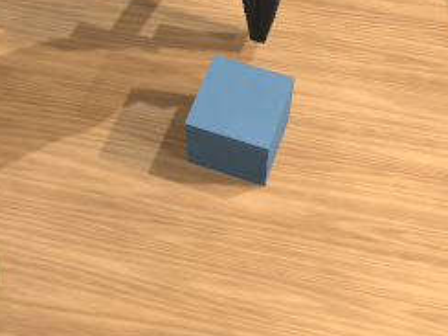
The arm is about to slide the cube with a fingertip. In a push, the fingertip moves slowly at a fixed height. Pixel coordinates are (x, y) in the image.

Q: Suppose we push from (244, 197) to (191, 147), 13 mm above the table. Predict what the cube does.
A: It slides, and turns clockwise by about 20° (seen from above).
